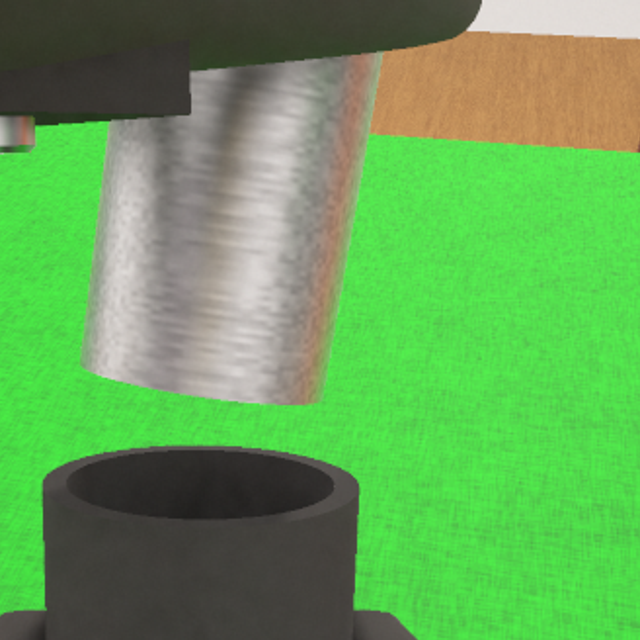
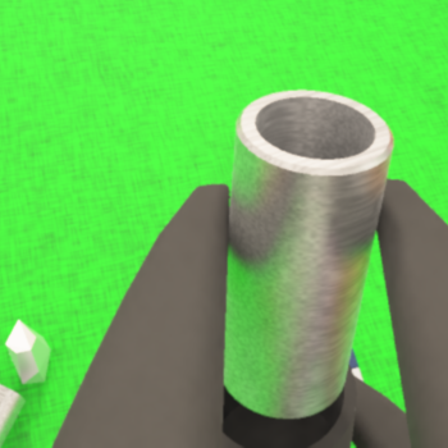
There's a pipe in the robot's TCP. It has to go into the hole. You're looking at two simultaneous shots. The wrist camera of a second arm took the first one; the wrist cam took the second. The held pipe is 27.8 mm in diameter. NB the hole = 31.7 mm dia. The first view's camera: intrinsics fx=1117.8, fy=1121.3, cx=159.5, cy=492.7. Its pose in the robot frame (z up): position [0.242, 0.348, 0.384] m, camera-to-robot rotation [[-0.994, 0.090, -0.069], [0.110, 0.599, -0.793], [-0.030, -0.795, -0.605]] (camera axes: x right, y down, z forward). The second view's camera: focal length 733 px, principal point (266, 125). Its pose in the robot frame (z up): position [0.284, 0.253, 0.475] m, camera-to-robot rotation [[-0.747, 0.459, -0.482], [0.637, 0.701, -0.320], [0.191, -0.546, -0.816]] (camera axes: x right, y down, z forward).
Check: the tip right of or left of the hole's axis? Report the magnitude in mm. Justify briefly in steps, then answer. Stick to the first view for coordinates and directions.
Tip at (200, 379), hole at (199, 480)
Gap along the axis ≈ 12.5 mm
Pushed straight in, it lands at (199, 486)
Its miss has a component of 0.1 px right
Scale that way ≈ 8.53 px/mm
Offset = 0.1 / 8.53 = 0.0 mm
Final answer: 0.0 mm
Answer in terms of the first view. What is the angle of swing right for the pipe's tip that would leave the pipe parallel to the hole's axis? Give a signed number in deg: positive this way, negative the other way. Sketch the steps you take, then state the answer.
Tip at (200, 379)
30 mm back along its center line: (241, 102)
If it were straight, that would be at (203, 98)
The difference has a component of 38.5 px right
At about 9.39 px/mm, that's 38.5 / 9.39 = 4.1 mm
Its rear end leans asin(4.1 / 30) = 8° that way, so its tip points left
Final answer: 8
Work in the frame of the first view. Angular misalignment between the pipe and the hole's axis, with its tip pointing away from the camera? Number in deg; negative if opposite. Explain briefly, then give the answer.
If it were straight, the pipe would be seen about 80° from end-on
It's seen about 83° from end-on
Its rear end leans 83 - 80 = 3° away from the camera, so its tip points towards the camera
Final answer: -3
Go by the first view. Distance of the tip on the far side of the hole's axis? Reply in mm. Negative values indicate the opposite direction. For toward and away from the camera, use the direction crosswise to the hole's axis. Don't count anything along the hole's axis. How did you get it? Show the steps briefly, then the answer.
The first view: tip at (200, 379), hole at (199, 480)
The second view: tip at (282, 363), hole at (275, 388)
Let g be the gap along the axis, d the offset away from the first view's camera, and s the offset to the right in the first view
s ≈ 0.0 mm
In the first view it looks 11.4 mm out along the axis: 0.97 g + 0.26 d = 11.4
In the second view it looks 1.5 mm across the axis (right is positive): -0.57 d + 0.82 s = 1.5
Solving: g = 12.5 mm, d = -2.6 mm
Final answer: -2.6
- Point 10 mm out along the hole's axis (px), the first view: (200, 397)
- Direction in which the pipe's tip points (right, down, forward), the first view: [-0.14, 0.96, 0.23]
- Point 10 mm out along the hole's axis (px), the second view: (275, 361)
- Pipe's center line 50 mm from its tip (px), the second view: (308, 174)
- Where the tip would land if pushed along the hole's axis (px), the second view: (281, 396)
